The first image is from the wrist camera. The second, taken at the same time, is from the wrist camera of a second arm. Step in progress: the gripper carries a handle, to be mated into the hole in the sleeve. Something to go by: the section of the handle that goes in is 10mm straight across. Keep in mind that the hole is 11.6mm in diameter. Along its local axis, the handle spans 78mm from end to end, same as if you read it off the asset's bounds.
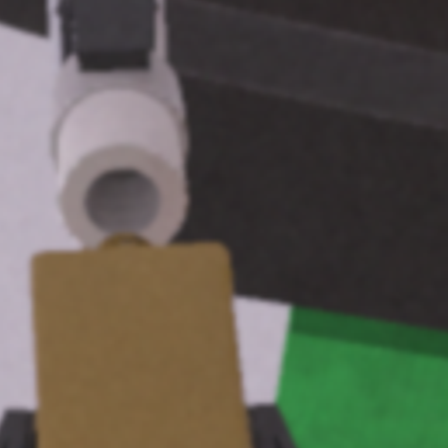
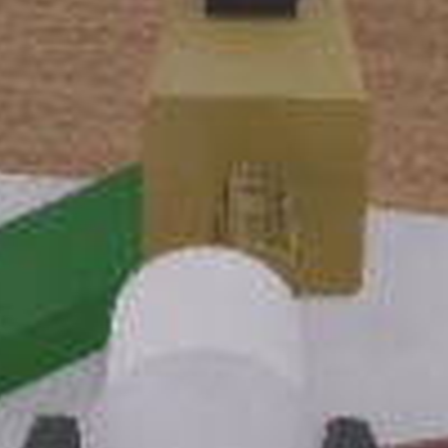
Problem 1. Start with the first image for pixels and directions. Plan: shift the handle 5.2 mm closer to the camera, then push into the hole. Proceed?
Yes. It's already straight, so go ahead.
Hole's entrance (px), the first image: [122, 202]
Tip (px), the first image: [125, 260]
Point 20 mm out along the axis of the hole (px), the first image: [126, 266]
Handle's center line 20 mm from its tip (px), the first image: [130, 330]
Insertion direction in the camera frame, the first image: [-0.04, -0.59, 0.80]
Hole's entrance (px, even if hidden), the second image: [206, 327]
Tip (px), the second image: [255, 286]
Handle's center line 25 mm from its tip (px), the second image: [254, 182]
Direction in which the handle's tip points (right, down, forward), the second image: [-0.01, 0.58, -0.81]
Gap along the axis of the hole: 8.6 mm
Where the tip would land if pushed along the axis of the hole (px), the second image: [256, 327]
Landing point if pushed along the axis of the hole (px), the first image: [123, 233]

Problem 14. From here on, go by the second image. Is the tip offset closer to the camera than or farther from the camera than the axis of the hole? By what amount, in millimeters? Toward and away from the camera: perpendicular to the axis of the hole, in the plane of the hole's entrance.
0.1 mm closer
